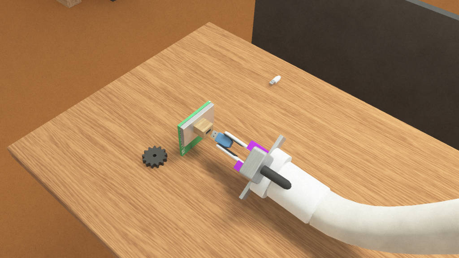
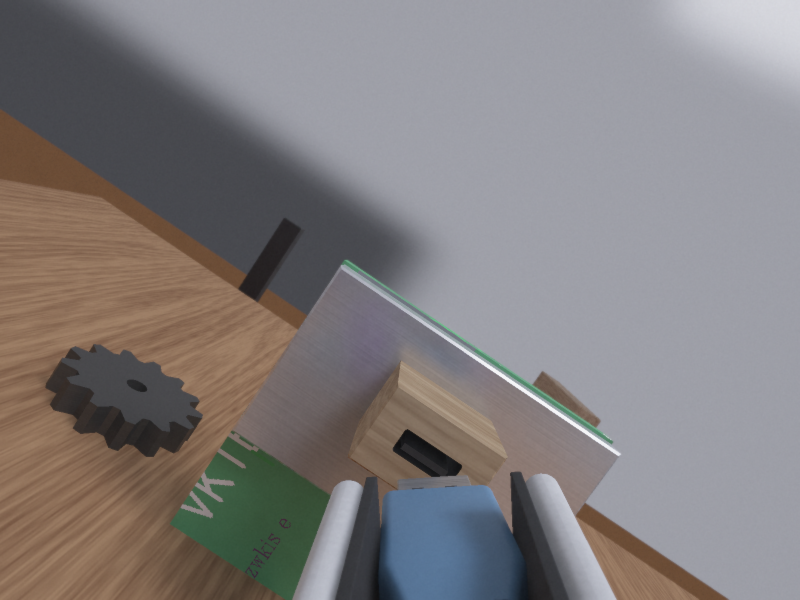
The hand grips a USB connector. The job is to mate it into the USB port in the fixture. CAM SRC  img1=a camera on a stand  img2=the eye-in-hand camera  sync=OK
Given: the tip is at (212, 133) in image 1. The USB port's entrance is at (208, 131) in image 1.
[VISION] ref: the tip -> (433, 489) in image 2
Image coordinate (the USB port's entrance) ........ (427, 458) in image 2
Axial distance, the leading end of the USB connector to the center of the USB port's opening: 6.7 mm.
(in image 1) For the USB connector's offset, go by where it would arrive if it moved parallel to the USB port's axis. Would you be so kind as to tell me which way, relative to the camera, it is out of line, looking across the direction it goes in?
Away from the camera

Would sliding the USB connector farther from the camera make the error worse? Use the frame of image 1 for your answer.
Yes

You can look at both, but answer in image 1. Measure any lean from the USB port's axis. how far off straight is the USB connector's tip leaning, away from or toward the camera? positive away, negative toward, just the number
+4°

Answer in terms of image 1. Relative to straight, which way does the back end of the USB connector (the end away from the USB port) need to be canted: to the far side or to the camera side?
Far side

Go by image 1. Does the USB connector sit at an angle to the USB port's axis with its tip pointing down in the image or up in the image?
Down

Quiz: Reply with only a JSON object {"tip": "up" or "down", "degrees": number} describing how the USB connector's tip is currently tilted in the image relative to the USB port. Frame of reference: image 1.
{"tip": "down", "degrees": 2}

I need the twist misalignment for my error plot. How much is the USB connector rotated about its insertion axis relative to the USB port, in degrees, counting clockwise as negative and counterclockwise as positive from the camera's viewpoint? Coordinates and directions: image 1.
37°

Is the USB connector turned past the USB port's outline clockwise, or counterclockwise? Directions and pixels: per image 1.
counterclockwise

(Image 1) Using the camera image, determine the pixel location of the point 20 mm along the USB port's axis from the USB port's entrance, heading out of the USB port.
(217, 137)

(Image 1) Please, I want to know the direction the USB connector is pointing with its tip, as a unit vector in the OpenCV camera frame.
[-0.77, -0.45, 0.46]

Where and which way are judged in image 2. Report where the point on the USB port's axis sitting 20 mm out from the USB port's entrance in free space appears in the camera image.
(430, 508)

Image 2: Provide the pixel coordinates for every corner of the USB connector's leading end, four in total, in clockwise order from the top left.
(397, 478), (467, 474), (469, 500), (398, 505)

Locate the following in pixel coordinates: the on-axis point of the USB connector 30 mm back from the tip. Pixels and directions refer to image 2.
(451, 584)

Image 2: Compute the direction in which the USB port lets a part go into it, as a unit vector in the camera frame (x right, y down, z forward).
[0.03, -0.09, 1.00]

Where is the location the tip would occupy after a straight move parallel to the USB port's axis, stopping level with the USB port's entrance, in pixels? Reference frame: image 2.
(431, 474)

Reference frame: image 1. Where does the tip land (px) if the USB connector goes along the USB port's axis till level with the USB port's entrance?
(209, 131)
